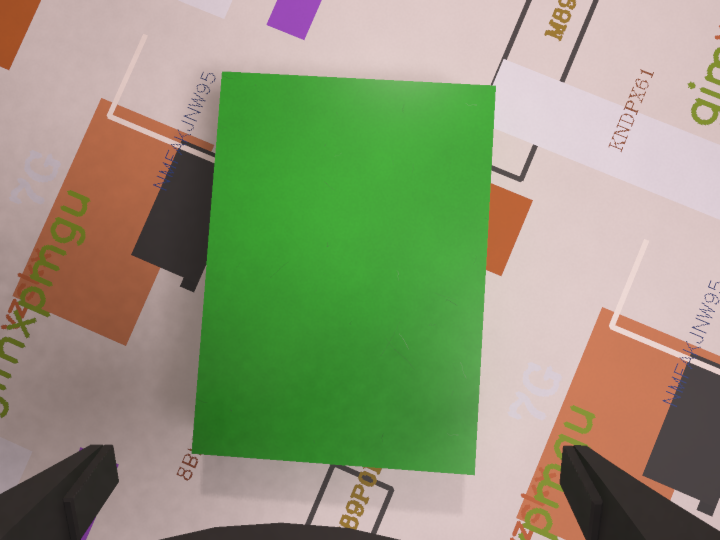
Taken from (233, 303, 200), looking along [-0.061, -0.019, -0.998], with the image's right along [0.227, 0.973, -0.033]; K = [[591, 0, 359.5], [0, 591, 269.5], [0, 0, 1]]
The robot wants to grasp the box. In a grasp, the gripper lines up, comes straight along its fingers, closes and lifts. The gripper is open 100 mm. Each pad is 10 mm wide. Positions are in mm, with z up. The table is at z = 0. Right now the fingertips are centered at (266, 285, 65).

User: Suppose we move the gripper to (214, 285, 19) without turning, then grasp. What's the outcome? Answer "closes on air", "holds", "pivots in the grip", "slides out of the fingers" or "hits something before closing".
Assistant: hits something before closing
